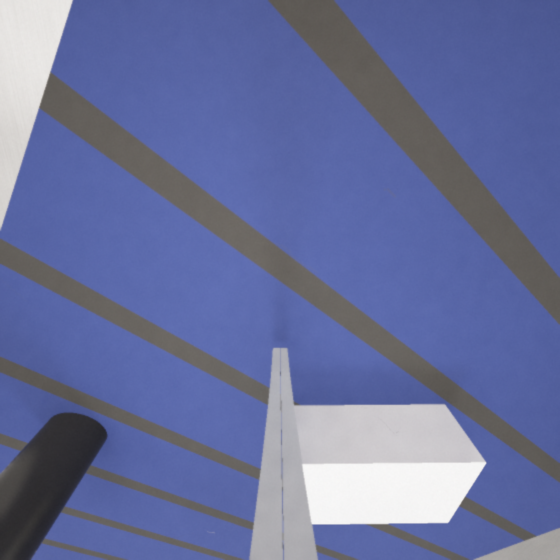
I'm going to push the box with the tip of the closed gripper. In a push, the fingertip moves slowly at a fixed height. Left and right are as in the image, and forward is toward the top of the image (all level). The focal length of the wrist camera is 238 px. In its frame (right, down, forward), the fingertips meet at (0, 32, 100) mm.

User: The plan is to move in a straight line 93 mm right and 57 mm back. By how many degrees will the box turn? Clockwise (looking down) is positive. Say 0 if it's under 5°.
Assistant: 20
